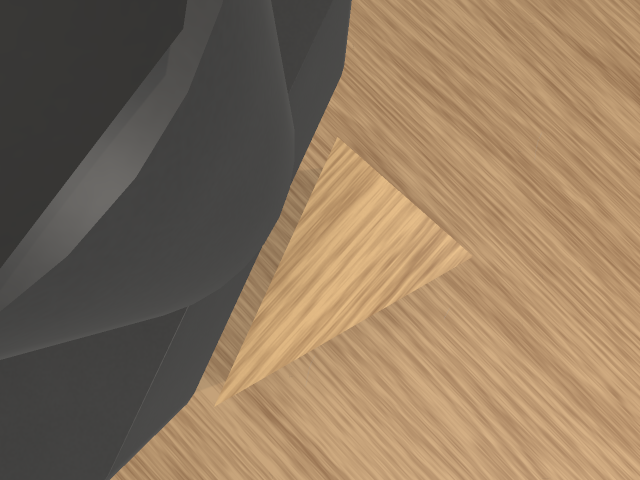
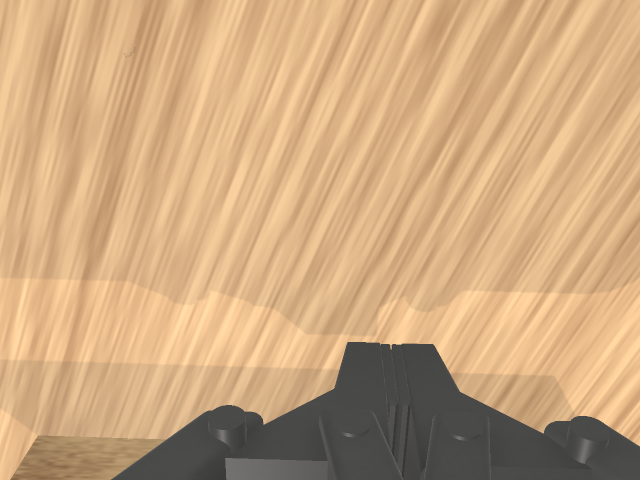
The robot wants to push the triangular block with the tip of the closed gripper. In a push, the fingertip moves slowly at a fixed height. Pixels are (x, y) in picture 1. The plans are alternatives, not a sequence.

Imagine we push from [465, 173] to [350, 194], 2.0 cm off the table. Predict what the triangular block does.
It slides, and turns counterclockwise by about 20° (seen from above).

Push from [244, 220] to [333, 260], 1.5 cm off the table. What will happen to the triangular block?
It slides along with almost no turn.

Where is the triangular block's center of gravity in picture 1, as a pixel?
[340, 265]

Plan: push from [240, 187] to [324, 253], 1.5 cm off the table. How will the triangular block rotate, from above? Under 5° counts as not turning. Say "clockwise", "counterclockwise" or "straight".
straight

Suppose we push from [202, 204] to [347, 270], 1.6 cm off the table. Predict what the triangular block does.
It slides along with almost no turn.

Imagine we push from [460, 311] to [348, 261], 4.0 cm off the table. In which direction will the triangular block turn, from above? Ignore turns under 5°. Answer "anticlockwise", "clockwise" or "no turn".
anticlockwise

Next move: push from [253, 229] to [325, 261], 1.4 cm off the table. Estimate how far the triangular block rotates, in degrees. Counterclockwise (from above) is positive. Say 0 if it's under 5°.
0

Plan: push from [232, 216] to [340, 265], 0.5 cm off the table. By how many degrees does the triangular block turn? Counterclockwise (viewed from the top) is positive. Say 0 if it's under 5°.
0

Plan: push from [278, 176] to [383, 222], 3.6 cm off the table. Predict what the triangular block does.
It slides, and turns clockwise by about 40° (seen from above).
